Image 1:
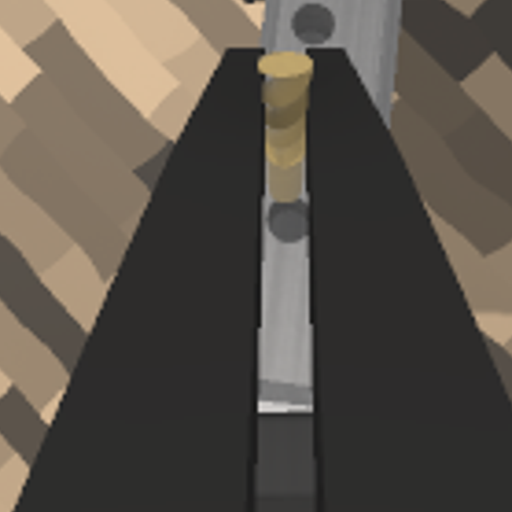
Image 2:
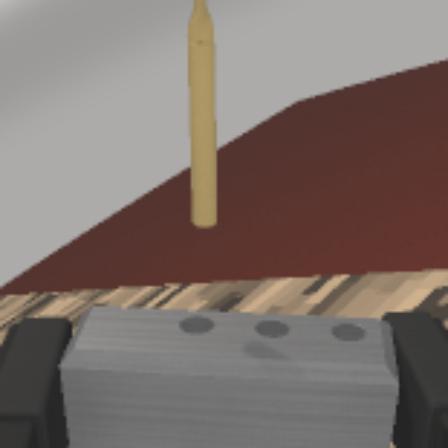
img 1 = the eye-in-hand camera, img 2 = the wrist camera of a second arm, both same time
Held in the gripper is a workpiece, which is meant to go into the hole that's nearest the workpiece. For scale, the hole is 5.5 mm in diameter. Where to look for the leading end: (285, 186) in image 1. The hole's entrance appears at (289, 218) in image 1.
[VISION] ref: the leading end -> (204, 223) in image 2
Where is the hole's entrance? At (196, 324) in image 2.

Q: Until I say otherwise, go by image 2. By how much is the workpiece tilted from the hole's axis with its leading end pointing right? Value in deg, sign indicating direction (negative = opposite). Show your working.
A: Leading end at (204, 223)
30 mm back along its center line: (200, 28)
If it were straight, that would be at (200, 28)
The difference has a component of 0.0 px left
At about 7.2 px/mm, that's 0.0 / 7.2 = 0.0 mm
Its tail end leans asin(0.0 / 30) = 0° that way
Answer: 0
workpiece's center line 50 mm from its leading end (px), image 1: (285, 100)
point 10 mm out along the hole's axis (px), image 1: (289, 209)
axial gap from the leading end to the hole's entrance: 17.7 mm
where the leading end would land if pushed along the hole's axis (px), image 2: (206, 322)
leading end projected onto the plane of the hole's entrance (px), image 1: (285, 205)
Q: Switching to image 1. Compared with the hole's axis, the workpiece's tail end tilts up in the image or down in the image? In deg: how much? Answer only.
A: 0°
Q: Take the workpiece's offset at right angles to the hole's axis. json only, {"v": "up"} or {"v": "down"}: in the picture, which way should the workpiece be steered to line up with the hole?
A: {"v": "down"}
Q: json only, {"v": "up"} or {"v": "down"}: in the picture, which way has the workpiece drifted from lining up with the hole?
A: {"v": "up"}
